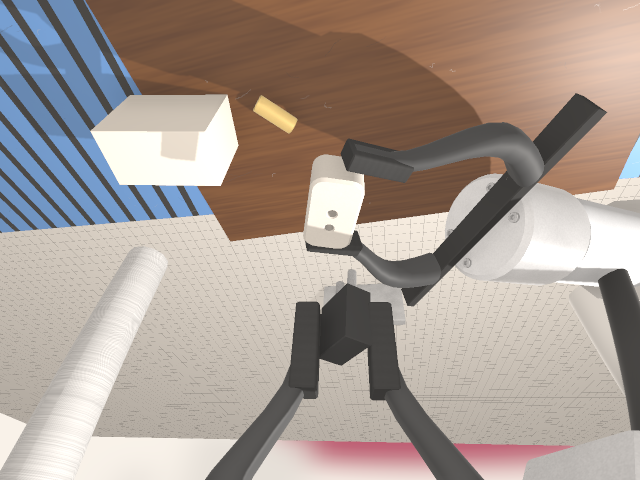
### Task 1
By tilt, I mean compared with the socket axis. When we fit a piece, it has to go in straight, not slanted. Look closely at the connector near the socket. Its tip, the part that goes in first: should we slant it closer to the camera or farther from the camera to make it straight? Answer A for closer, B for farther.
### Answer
A
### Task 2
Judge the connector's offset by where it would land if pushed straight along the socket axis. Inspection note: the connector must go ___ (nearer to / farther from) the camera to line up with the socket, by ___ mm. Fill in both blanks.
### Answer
Nearer to, 3.3 mm
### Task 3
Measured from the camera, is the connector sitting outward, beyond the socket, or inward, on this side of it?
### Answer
Outward
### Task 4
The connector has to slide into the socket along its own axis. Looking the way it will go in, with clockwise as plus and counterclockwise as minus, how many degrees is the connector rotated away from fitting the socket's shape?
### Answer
+21°
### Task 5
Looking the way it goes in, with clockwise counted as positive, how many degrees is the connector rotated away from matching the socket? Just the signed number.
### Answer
+21
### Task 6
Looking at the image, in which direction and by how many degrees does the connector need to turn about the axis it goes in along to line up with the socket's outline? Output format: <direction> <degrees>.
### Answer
counterclockwise 21
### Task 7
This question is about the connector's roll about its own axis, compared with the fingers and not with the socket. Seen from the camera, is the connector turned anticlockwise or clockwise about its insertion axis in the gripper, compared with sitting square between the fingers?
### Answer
Clockwise
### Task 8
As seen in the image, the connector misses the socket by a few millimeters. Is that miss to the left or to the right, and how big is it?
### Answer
To the right, 6.6 mm
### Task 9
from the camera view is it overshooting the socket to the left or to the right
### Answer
to the right
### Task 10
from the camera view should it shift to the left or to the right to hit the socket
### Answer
to the left
